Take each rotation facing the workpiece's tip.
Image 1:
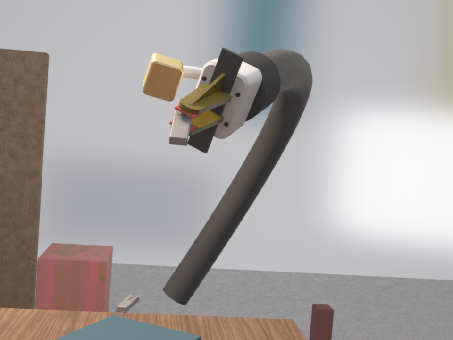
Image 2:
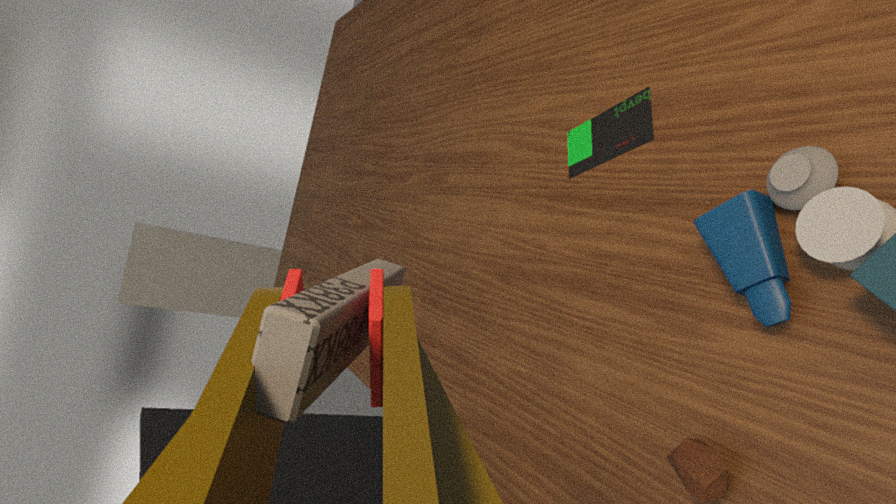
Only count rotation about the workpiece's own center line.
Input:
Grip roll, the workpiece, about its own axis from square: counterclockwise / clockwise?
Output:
counterclockwise

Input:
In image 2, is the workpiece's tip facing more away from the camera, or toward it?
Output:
away
